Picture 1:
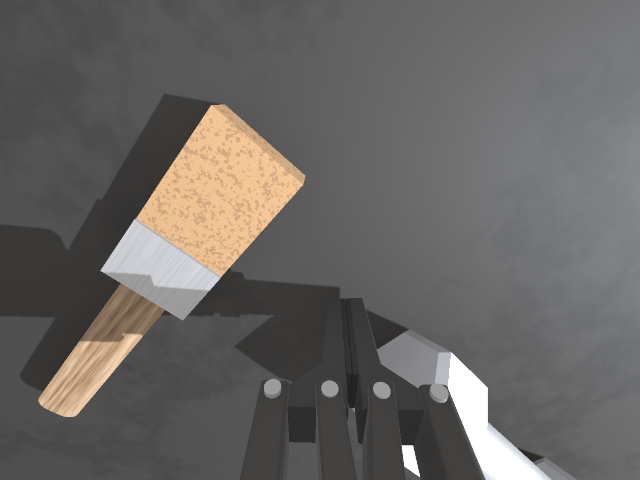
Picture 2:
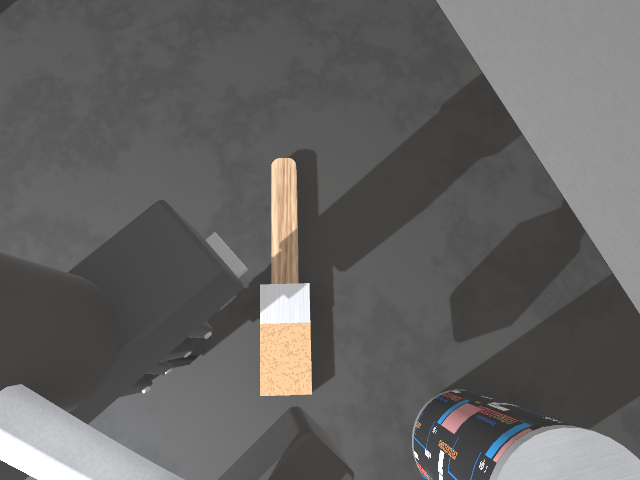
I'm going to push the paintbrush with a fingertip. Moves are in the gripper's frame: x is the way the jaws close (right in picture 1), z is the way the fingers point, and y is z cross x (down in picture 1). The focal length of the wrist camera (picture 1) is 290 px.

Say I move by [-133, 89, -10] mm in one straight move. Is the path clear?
Yes.

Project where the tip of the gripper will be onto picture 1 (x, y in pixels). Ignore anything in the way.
[80, 452]
